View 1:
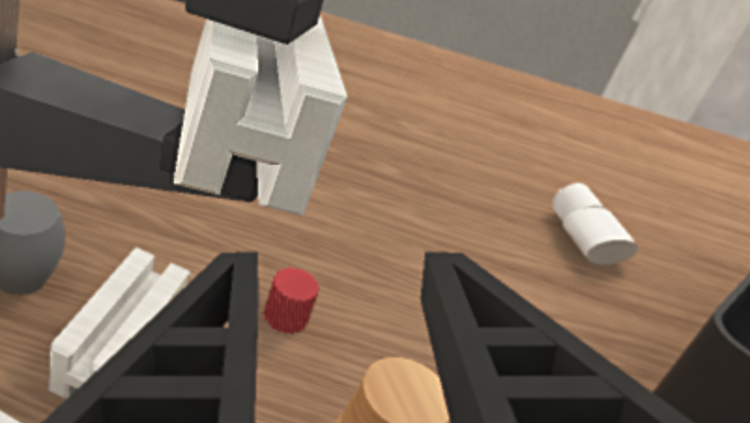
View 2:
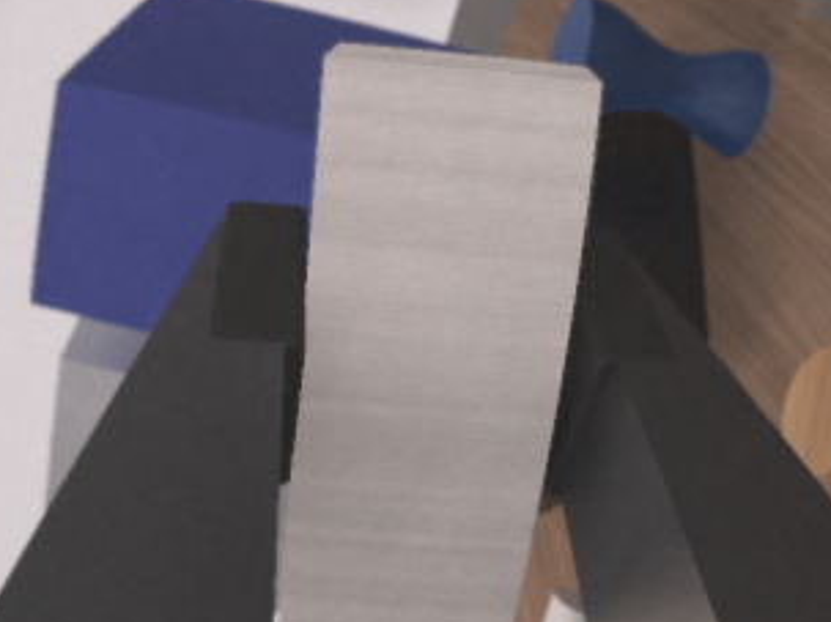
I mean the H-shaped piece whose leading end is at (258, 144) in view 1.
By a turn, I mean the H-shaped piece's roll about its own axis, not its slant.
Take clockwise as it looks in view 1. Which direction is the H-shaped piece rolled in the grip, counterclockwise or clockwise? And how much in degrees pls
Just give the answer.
5.1° clockwise
